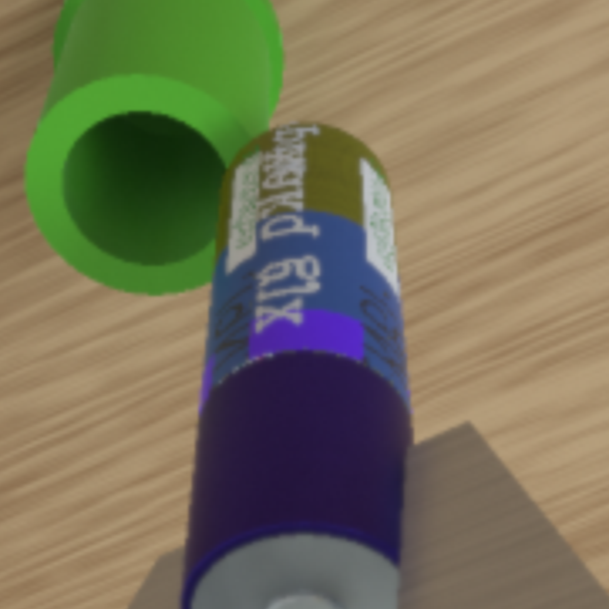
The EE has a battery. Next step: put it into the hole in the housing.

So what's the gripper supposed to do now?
Swing the battery's rear end 2° toward the viewer, pivoting on its tip. Move the battery 0.020 m to the left and 0.005 m away from the viewer. Then slide it straight in.
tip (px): (306, 200)
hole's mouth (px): (146, 191)
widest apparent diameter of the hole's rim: 172 px
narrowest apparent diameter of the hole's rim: 151 px
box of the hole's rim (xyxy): [61, 111, 231, 265]
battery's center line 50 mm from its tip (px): (305, 463)
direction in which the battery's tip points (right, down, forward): [-0.02, -0.67, 0.74]
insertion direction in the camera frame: [-0.03, -0.64, 0.77]
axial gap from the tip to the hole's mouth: 0.007 m
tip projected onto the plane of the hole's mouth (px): (305, 173)
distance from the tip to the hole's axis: 0.020 m
